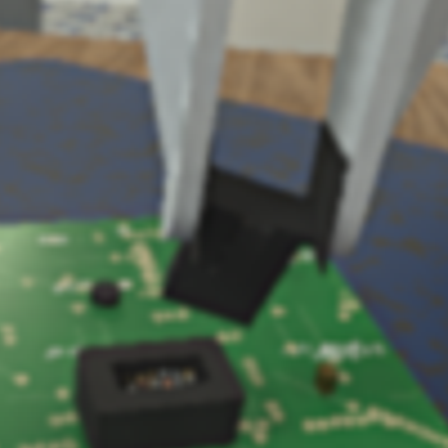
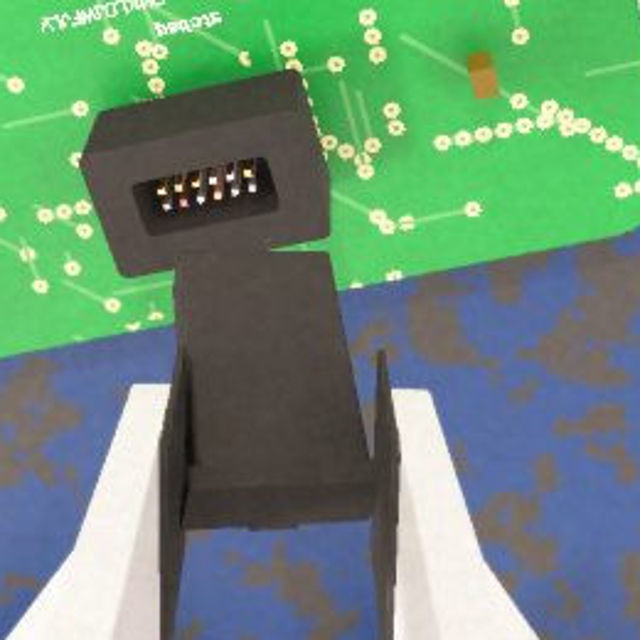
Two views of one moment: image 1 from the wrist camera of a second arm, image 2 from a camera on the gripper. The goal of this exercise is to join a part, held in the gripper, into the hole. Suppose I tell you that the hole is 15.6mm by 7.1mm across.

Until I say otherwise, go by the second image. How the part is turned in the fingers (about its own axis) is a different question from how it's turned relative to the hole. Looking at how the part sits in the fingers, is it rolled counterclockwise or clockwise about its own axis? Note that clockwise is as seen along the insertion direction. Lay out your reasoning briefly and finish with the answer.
Across its tip, its midline runs from (174, 270) to (324, 268)
Square in the fingers, that would run from (174, 277) to (325, 261)
So it's rolled about 9° clockwise
=> clockwise
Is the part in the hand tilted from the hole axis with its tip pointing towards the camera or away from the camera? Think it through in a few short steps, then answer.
If it were straight, the part would be seen about 35° from end-on
It's seen about 54° from end-on
Its rear end leans 54 - 35 = 19° away from the camera, so its tip points towards the camera
=> towards
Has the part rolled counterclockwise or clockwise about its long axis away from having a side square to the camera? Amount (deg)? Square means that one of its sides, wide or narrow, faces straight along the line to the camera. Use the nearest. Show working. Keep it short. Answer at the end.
Across its tip, its midline runs from (174, 270) to (324, 268)
Square to the camera, that would run from (174, 280) to (325, 258)
So it's rolled about 13° clockwise
=> 13° clockwise
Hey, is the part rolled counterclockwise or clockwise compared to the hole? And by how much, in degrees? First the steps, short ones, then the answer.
Across its tip, its midline runs from (174, 270) to (324, 268)
Matched to the hole, that would run from (177, 288) to (323, 250)
So it's rolled about 23° clockwise
=> 23° clockwise
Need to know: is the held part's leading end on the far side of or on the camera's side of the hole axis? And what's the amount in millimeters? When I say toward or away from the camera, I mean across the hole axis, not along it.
1.5 mm to the camera's side
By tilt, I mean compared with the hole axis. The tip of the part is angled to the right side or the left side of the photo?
It is angled to the left side.
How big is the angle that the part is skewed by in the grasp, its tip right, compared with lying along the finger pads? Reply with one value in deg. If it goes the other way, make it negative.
-8
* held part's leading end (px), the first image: (207, 298)
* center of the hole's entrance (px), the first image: (160, 371)
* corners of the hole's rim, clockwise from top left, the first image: (108, 362), (199, 353), (212, 381), (119, 390)
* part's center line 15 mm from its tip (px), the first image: (240, 241)
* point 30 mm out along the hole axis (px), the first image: (182, 211)
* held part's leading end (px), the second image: (250, 269)
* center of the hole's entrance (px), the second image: (205, 197)
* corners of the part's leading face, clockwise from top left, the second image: (178, 249), (330, 248), (318, 288), (171, 290)
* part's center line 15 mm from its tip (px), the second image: (269, 407)
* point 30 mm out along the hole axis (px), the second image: (173, 378)
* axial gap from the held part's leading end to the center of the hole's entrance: 14.6 mm
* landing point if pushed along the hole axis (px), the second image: (258, 192)
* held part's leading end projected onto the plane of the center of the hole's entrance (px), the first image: (195, 371)
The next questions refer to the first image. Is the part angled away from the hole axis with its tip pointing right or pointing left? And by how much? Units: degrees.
12° left
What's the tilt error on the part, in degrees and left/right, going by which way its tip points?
12° left
